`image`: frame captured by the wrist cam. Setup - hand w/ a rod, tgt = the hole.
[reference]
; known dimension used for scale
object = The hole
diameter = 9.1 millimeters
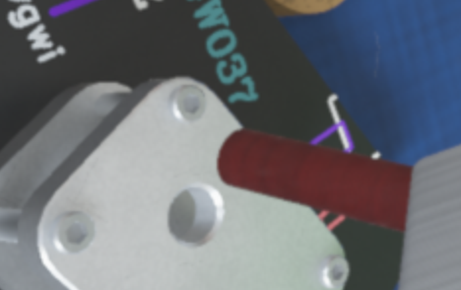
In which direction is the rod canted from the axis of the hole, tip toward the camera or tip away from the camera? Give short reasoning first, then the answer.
Tip at (238, 157)
20 mm back along its center line: (355, 186)
If it were straight, that would be at (339, 160)
The difference has a component of 21.5 px away from the camera
At about 5.76 px/mm, that's 21.5 / 5.76 = 3.7 mm
Its tail end leans asin(3.7 / 20) = 11° that way, so its tip points toward the camera
=> Toward
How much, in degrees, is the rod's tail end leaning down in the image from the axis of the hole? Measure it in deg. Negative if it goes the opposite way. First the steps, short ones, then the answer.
Tip at (238, 157)
20 mm back along its center line: (355, 186)
If it were straight, that would be at (339, 160)
The difference has a component of 24.4 px down in the image
At about 7.94 px/mm, that's 24.4 / 7.94 = 3.1 mm
Its tail end leans asin(3.1 / 20) = 9° that way, so its tip points up in the image
=> 9
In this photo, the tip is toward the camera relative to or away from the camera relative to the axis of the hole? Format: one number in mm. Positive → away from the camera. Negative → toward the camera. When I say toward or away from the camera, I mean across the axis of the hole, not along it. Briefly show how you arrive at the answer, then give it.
Tip at (238, 157), hole at (195, 215)
Gap along the axis ≈ 25.0 mm
Pushed straight in, it lands at (136, 154)
Its miss has a component of 66.3 px toward the camera
Scale that way ≈ 5.62 px/mm
Offset = 66.3 / 5.62 = 11.8 mm
=> -11.8
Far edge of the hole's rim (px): (219, 215)
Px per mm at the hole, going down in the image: 6.2
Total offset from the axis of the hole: 14.8 mm
